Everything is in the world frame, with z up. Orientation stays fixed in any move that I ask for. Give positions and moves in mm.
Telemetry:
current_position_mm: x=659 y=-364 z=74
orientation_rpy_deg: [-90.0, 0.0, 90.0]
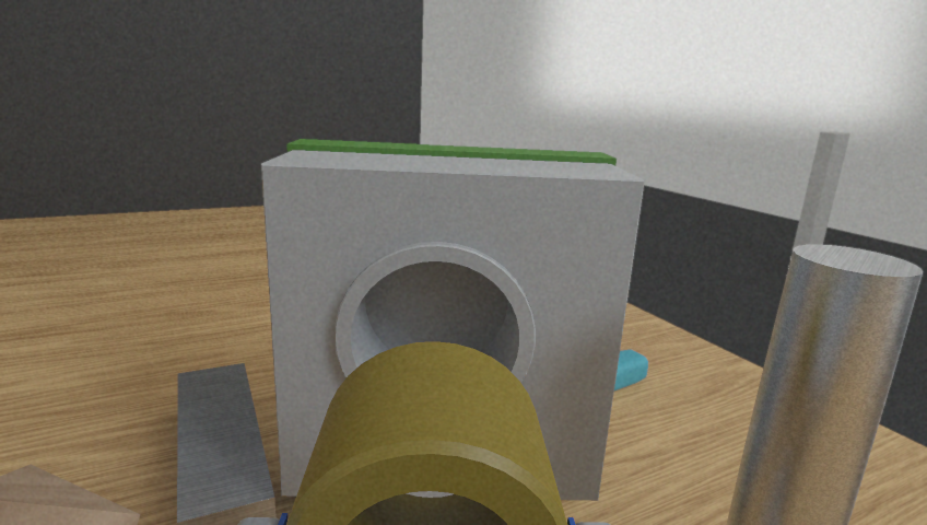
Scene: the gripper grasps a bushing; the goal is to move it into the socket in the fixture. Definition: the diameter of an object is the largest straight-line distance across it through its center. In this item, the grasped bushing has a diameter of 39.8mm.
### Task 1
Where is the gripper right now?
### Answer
x=659 y=-364 z=74

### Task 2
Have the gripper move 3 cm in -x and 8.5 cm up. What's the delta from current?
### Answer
x=-30 y=0 z=85

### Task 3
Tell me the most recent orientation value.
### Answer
[-90.0, 0.0, 90.0]
